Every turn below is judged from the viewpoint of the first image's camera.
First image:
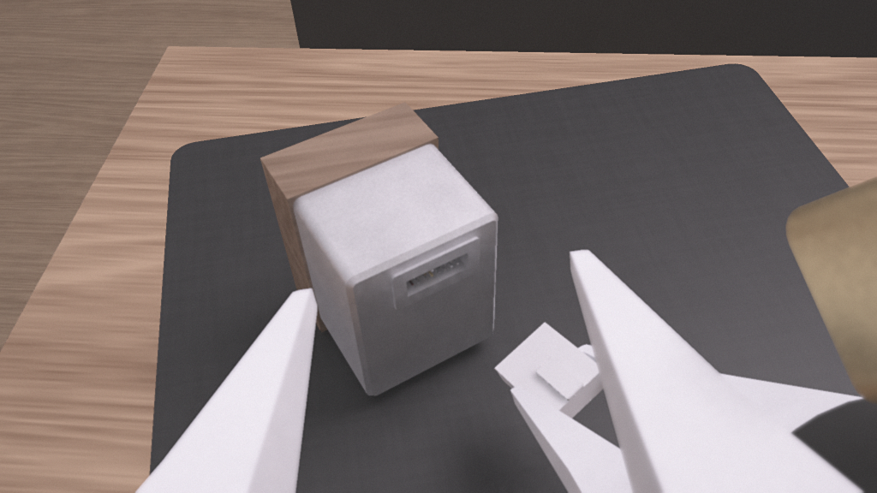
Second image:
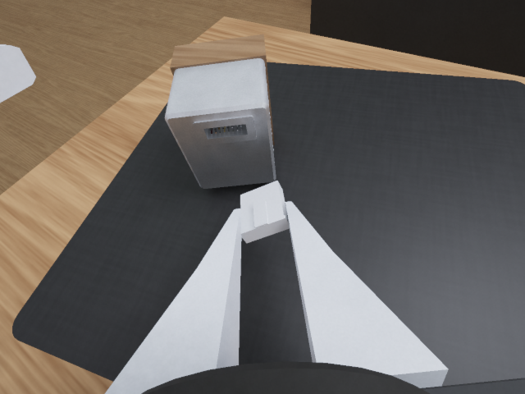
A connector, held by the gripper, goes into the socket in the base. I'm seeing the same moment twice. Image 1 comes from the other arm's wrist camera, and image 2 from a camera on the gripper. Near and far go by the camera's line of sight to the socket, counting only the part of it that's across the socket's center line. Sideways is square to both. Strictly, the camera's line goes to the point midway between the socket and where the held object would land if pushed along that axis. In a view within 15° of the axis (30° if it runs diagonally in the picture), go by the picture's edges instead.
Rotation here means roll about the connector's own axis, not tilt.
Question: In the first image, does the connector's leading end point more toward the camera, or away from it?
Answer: away

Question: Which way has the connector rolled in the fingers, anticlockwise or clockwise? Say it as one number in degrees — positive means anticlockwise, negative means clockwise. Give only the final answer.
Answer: 16.2
